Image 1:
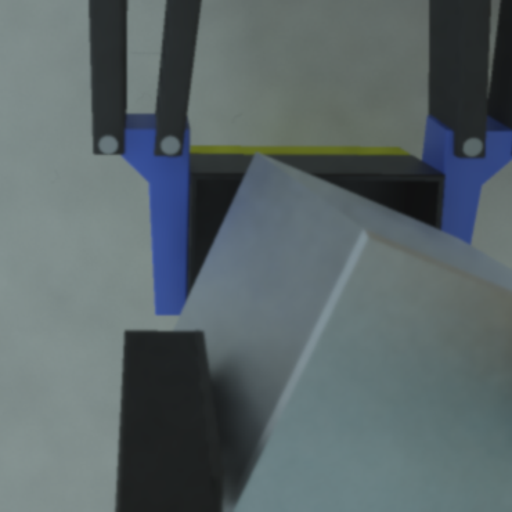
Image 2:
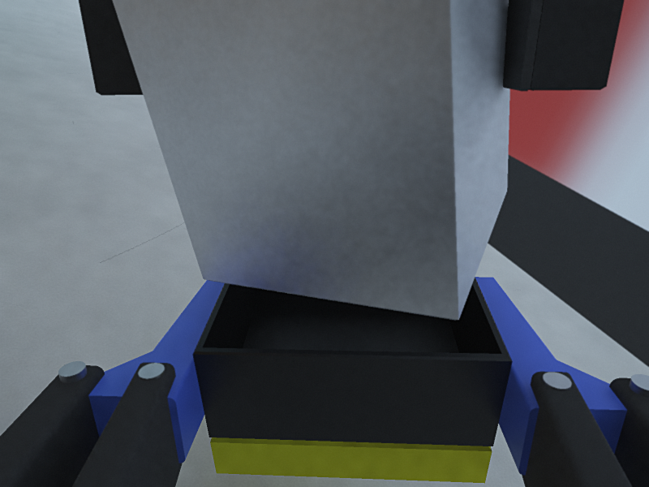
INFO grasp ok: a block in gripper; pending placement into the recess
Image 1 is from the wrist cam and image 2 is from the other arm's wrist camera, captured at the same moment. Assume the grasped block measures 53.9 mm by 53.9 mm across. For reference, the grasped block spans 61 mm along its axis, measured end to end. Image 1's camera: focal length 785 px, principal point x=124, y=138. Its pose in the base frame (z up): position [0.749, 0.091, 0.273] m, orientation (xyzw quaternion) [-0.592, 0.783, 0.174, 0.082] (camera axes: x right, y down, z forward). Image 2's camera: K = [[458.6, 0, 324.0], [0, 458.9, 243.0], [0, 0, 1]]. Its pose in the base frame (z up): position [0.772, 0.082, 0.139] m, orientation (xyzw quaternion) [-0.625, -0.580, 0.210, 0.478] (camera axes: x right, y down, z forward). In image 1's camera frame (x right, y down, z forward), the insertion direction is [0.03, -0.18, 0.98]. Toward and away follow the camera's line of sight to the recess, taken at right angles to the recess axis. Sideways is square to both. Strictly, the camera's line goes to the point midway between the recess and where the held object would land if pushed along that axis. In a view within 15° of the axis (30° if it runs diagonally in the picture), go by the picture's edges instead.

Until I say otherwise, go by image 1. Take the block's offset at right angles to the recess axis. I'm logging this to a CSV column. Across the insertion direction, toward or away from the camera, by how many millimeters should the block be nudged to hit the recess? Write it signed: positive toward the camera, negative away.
-5.5
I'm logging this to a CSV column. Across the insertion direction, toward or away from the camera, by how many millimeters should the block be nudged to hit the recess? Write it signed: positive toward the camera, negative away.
-5.5
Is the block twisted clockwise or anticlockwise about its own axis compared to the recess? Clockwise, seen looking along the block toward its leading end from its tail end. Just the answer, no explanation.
clockwise
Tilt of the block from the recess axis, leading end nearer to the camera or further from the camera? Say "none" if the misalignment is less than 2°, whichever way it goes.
nearer
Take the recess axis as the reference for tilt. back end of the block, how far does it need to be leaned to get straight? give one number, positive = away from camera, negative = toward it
-4°
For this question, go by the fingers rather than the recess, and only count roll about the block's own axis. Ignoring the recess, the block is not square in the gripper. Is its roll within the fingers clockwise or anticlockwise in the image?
Clockwise
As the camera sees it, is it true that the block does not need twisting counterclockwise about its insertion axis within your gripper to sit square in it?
No
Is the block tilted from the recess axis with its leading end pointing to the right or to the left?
left
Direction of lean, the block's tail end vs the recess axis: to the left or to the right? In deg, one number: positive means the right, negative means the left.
7
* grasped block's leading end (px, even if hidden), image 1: x=307, y=298
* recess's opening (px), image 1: x=312, y=294
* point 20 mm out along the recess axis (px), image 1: x=330, y=327
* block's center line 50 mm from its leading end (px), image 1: x=405, y=408
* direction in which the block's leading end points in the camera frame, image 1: [-0.11, -0.18, 0.98]
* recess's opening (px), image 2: x=350, y=272
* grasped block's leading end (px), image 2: x=366, y=234
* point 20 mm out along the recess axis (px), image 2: x=350, y=199
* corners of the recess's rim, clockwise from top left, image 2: x=256, y=222, x=446, y=223, x=502, y=353, x=202, y=347
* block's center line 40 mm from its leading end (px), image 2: x=343, y=51
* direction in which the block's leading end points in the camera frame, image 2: [0.15, 0.88, 0.45]
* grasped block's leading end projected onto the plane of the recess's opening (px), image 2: x=365, y=281
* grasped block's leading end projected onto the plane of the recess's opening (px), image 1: x=297, y=279
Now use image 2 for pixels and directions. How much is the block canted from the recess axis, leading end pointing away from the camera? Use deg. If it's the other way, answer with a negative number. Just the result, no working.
0
